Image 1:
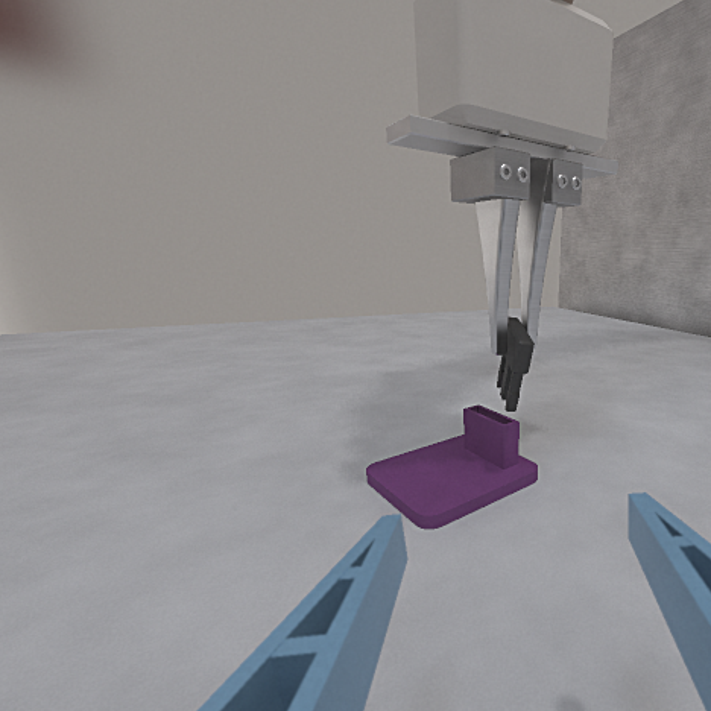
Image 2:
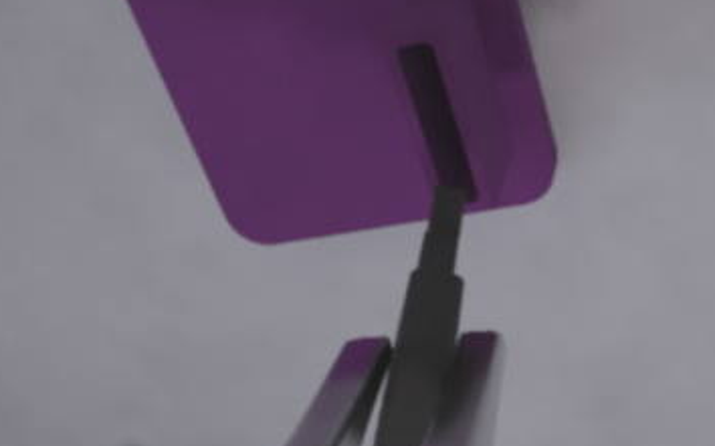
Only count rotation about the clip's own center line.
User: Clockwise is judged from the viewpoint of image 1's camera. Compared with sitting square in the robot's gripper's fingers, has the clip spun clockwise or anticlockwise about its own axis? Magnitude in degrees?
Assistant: 23° clockwise

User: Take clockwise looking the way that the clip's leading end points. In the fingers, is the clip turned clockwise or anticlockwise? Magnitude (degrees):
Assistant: 23° clockwise

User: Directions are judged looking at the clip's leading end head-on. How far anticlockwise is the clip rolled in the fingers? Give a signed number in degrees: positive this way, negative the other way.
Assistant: 23

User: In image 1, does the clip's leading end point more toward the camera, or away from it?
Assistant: away

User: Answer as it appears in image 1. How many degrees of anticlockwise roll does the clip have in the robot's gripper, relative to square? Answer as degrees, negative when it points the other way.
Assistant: -23
